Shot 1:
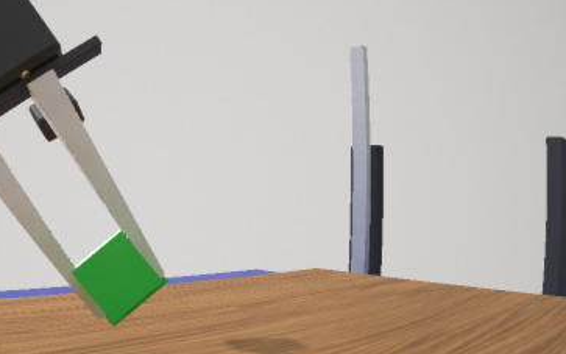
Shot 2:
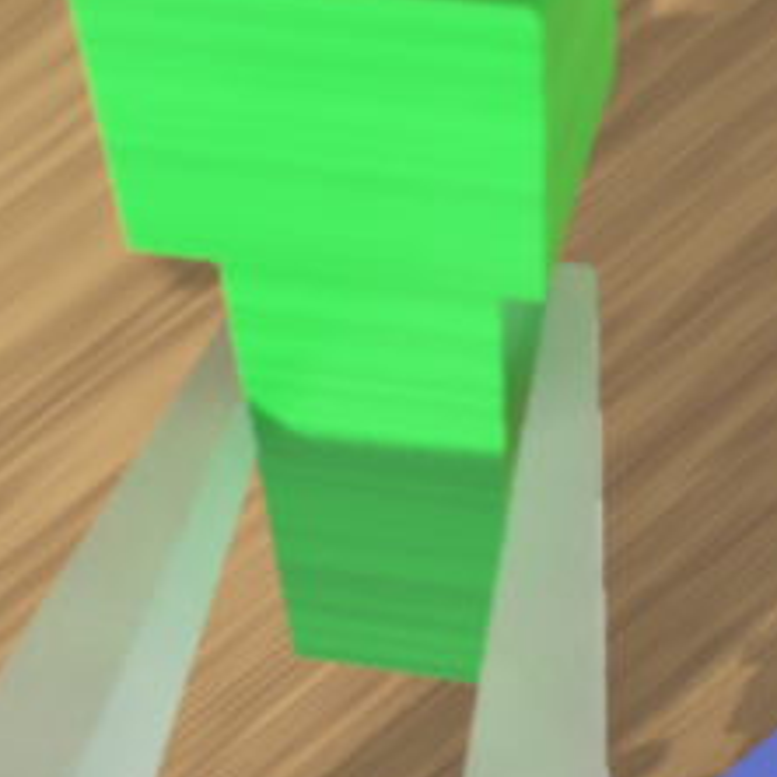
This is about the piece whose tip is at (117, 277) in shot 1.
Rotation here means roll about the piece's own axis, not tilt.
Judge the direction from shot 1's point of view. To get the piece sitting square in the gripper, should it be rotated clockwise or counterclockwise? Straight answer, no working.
clockwise

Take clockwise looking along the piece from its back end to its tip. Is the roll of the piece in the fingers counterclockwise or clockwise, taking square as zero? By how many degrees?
clockwise, 6°

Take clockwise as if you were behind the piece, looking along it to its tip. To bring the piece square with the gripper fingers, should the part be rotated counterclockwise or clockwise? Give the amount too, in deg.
counterclockwise, 6°

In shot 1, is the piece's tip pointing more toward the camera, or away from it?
toward
